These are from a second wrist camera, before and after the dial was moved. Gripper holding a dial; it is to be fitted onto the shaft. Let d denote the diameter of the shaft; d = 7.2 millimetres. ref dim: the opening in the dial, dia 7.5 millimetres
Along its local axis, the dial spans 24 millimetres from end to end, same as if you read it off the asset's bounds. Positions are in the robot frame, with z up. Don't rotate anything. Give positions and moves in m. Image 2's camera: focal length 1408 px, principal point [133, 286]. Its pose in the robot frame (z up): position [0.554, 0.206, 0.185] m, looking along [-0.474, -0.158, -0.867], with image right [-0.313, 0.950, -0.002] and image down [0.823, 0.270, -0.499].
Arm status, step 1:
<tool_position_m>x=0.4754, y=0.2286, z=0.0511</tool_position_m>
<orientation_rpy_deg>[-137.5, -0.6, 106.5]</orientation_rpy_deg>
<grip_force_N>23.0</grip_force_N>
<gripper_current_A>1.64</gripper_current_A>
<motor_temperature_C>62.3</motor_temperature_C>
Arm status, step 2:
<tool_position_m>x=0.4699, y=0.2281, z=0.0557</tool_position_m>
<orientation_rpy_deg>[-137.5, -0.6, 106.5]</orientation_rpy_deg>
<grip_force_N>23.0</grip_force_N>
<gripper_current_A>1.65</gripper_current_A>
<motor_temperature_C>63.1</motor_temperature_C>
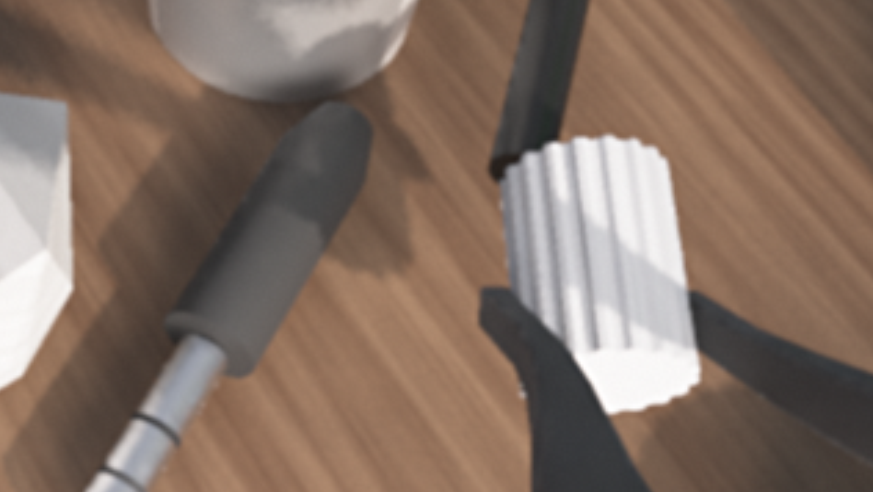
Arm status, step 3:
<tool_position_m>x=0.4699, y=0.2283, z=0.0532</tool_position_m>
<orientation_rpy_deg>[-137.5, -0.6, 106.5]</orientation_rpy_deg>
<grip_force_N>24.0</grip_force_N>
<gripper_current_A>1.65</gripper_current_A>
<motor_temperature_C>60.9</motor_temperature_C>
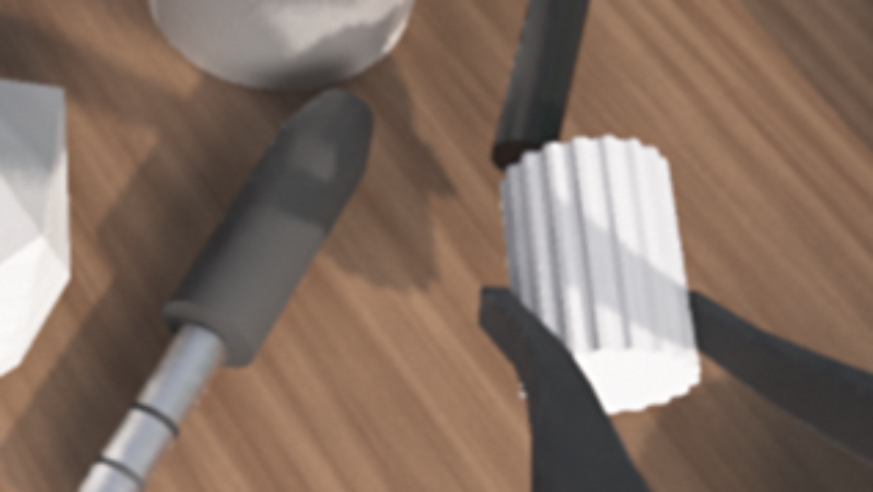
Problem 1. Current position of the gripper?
x=0.4699, y=0.2283, z=0.0532

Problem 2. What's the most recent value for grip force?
24.0 N

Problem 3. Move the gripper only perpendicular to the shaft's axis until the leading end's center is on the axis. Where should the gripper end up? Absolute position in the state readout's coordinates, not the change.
x=0.4699, y=0.2221, z=0.0491

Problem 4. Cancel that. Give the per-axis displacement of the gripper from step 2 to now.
x=0.0000, y=0.0002, z=-0.0025
